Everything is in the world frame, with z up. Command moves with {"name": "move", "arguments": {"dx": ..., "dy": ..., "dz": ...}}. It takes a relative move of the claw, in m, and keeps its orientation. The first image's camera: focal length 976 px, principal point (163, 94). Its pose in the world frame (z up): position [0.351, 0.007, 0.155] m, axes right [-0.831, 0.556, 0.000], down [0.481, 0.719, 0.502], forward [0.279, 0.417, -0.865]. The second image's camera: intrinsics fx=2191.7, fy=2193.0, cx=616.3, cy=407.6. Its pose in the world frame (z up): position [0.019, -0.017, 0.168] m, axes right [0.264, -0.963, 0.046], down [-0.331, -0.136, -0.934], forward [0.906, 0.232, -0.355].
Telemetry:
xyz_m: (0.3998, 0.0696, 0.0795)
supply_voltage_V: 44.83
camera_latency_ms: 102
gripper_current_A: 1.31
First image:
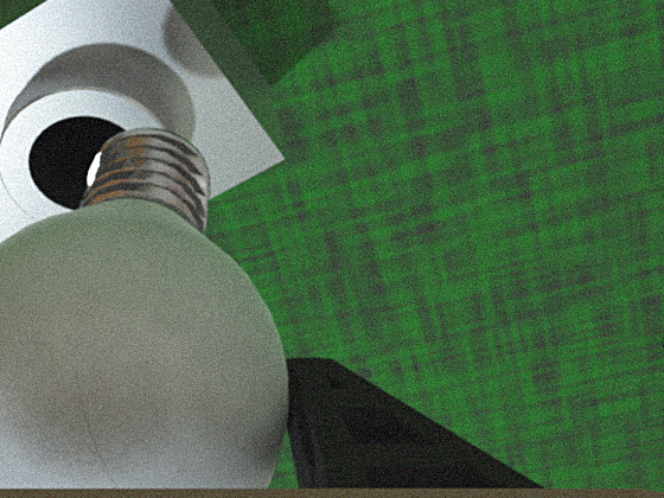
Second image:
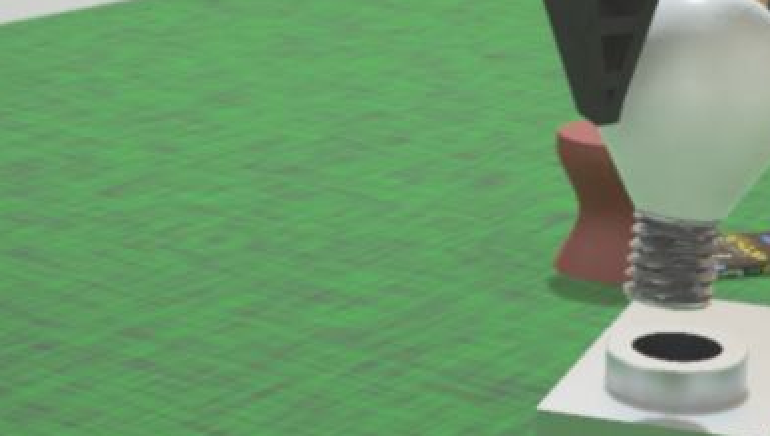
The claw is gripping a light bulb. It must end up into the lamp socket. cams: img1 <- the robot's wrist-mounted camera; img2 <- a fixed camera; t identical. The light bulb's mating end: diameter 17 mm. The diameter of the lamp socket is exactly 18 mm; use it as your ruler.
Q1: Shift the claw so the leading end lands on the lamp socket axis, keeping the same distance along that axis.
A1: {"name": "move", "arguments": {"dx": 0.0127, "dy": 0.0005, "dz": 0.0000}}
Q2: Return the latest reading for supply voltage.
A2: 44.83 V
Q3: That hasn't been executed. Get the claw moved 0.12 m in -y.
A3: {"name": "move", "arguments": {"dx": 0.0000, "dy": -0.1200, "dz": 0.0000}}
